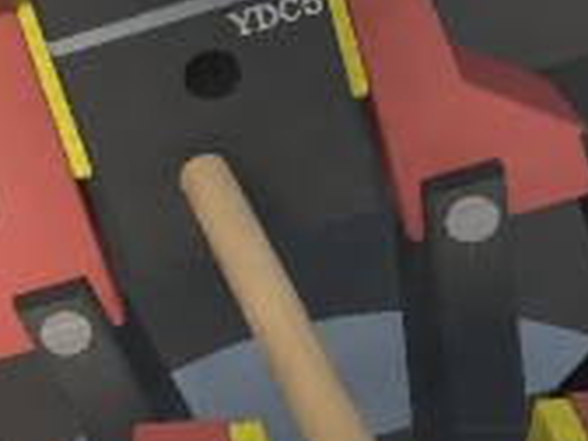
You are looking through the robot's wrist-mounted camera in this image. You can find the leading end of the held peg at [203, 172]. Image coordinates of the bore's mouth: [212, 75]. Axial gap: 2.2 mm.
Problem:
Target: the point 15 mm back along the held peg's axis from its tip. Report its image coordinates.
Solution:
[269, 303]
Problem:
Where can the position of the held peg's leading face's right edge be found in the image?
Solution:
[226, 163]
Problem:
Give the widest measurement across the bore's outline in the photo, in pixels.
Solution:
59
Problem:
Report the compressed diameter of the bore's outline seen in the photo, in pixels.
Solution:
49
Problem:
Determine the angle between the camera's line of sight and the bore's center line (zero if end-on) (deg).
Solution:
34
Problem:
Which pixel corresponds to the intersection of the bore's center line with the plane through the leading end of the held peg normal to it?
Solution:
[217, 89]
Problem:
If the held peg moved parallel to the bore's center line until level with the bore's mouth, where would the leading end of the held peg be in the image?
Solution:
[198, 156]
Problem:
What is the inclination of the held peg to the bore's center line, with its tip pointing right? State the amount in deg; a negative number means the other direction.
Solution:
-7
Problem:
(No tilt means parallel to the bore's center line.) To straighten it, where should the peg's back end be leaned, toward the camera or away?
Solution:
It should be leaned toward the camera.
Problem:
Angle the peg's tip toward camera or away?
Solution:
away
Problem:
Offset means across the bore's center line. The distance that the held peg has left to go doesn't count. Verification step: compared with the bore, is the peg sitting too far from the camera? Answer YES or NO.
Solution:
YES
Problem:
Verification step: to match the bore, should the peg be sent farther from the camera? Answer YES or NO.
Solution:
NO
